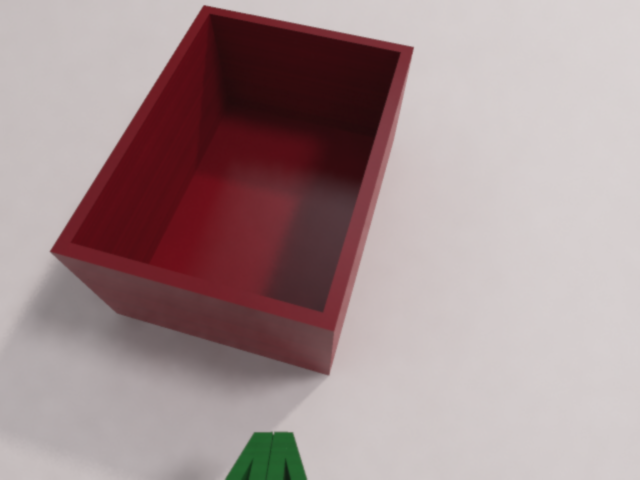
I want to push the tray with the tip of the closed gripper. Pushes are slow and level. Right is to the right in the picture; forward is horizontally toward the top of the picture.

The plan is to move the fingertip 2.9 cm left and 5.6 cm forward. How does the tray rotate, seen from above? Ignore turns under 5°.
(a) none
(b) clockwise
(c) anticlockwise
b

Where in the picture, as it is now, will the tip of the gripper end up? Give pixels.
[182, 236]

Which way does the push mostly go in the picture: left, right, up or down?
up

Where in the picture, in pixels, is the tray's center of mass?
[265, 190]

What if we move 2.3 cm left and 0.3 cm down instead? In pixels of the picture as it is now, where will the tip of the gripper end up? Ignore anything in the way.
[180, 442]

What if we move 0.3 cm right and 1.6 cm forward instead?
[289, 372]

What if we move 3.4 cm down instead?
[282, 452]

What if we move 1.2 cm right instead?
[325, 441]

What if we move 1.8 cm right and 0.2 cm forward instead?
[350, 433]
